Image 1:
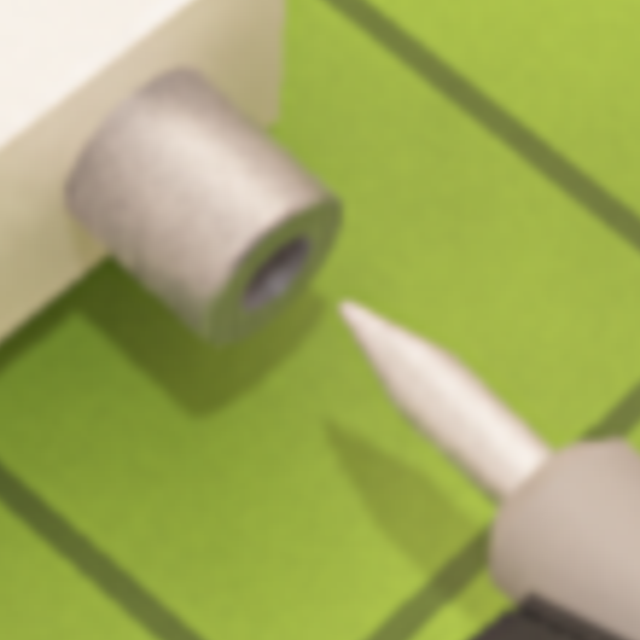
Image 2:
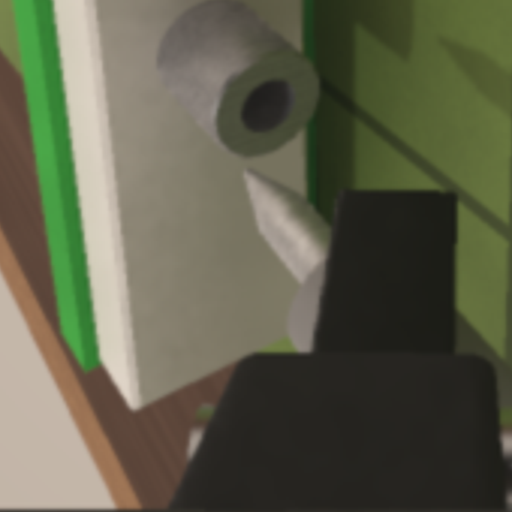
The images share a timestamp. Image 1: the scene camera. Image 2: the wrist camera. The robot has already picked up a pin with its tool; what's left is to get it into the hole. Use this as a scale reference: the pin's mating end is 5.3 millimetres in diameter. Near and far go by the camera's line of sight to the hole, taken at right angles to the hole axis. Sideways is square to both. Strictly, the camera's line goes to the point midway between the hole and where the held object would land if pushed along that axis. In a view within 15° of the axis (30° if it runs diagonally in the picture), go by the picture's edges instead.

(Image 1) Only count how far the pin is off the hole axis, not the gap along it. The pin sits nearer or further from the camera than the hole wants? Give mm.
Nearer, 7 mm.
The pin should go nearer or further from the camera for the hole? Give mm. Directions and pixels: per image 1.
Further, 7 mm.
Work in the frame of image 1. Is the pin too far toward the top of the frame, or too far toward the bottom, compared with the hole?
Too far toward the top
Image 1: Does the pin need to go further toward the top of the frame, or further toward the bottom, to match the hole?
Further toward the bottom
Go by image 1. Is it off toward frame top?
Yes
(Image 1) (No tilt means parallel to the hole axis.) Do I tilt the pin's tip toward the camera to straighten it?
Yes.
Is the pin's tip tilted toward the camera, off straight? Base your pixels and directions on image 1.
No.
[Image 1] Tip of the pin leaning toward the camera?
No
